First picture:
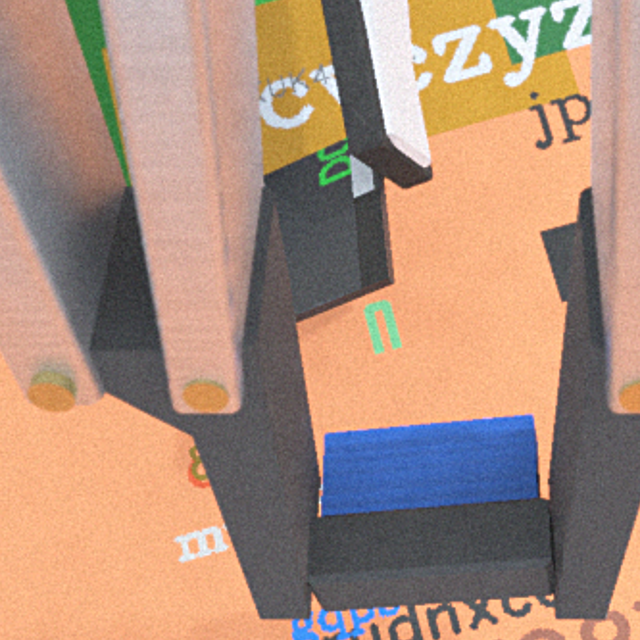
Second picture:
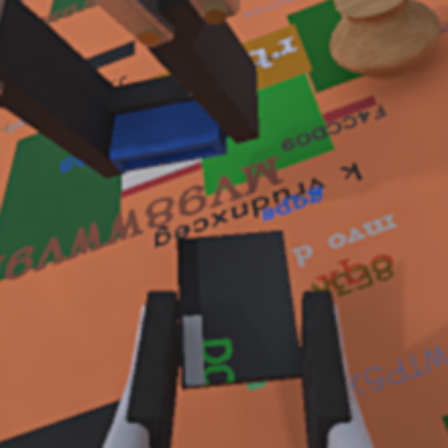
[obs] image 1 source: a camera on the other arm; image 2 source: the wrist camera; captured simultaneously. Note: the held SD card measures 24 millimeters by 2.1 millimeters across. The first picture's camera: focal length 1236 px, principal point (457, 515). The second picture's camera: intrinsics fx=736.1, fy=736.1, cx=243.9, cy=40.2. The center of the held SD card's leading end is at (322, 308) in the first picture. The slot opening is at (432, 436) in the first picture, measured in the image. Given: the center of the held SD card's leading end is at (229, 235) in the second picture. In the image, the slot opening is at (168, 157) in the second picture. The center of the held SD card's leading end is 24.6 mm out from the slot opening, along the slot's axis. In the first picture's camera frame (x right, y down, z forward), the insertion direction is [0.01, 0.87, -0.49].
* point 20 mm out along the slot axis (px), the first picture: (431, 322)
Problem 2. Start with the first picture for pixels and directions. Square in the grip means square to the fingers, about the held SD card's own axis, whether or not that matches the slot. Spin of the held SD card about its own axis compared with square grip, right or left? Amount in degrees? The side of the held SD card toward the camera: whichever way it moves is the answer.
0.1 degrees right
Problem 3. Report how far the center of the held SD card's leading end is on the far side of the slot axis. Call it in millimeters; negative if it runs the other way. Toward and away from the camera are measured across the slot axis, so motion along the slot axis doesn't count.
+3.6
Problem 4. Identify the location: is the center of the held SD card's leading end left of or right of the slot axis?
left
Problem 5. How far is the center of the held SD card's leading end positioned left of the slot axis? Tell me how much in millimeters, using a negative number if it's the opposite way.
+16.4
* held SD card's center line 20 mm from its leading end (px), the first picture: (315, 211)
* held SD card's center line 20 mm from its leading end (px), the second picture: (237, 322)
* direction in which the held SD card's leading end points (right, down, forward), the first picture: [0.10, 0.86, -0.50]
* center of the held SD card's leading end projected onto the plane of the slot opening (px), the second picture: (231, 145)
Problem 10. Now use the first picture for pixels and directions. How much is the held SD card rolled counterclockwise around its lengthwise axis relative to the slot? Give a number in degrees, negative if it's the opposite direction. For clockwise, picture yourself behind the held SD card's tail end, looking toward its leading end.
-16.9
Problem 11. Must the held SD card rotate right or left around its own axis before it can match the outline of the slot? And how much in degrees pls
16.9 degrees right
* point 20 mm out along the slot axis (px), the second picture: (162, 228)
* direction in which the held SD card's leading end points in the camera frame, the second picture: [-0.09, -0.71, 0.70]
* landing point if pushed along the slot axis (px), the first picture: (314, 446)
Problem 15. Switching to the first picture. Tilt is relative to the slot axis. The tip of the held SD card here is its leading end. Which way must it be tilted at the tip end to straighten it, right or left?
left
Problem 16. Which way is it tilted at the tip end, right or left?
right
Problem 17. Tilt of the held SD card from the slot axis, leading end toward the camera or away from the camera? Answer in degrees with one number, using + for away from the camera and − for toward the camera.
-1.4
